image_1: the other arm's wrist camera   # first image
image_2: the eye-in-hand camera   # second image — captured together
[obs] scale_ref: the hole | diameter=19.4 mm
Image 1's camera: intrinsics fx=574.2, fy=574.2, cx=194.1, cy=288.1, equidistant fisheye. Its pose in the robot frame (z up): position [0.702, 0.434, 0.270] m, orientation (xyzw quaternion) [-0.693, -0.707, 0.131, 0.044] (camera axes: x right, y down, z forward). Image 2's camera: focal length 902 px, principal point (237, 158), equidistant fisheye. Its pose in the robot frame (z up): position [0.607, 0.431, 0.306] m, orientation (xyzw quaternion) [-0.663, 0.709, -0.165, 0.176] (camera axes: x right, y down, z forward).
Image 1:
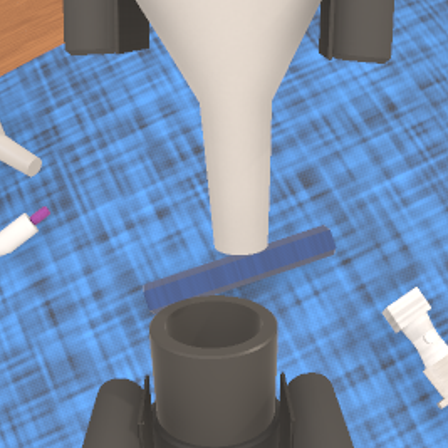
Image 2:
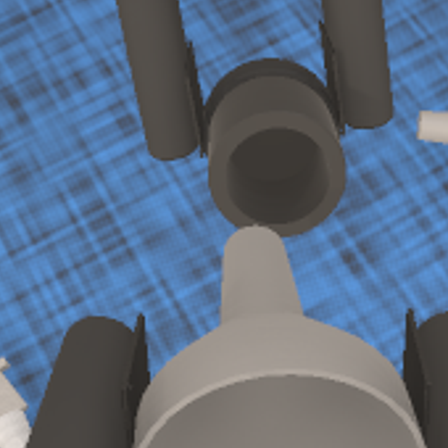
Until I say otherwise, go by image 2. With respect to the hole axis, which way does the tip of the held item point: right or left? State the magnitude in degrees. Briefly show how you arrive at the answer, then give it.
Tip at (254, 253)
50 mm back along its center line: (274, 436)
If it were straight, that would be at (268, 441)
The difference has a component of 7.3 px right
At about 7.93 px/mm, that's 7.3 / 7.93 = 0.9 mm
Its back end leans asin(0.9 / 50) = 1° that way, so its tip points left
So: Left, 1 deg
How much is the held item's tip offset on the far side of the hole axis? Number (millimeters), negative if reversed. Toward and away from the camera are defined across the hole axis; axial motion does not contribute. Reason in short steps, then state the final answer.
Image 2: tip at (254, 253), hole at (277, 177)
Image 1: tip at (241, 244), hole at (213, 322)
Let g be the gap along the axis, d the offset away from image 2's camera, and s the offset to the right in image 2
s ≈ -5.6 mm
In image 2 it looks 12.5 mm out along the axis: 0.41 g + 0.91 d + 0.04 s = 12.5
In image 1 it looks 15.5 mm out along the axis: 0.88 g + 0.48 d + 0.02 s = 15.5
Solving: g = 13.4 mm, d = 7.9 mm
So: 7.9
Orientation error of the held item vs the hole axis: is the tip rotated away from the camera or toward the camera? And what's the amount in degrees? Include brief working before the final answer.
Tip at (254, 253)
50 mm back along its center line: (274, 436)
If it were straight, that would be at (268, 441)
The difference has a component of 3.8 px toward the camera
At about 5.94 px/mm, that's 3.8 / 5.94 = 0.6 mm
Its back end leans asin(0.6 / 50) = 1° that way, so its tip points away from the camera
So: Away, 1 deg
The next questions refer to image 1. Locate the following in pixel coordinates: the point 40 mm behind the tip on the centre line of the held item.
(232, 41)
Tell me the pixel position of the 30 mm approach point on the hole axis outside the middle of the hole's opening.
(208, 174)
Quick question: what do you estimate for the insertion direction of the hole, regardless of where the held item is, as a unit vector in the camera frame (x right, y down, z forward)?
[0.04, 0.90, 0.43]
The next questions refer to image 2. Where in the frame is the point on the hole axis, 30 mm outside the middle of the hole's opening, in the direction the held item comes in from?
(289, 255)
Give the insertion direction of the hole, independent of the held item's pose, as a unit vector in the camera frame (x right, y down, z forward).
[-0.02, -0.38, 0.92]
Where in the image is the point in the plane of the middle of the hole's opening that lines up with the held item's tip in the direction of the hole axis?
(251, 219)
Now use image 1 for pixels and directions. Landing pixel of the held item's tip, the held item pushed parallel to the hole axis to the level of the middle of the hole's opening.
(241, 304)
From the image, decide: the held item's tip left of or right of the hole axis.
Right
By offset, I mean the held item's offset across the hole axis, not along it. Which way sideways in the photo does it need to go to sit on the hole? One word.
left
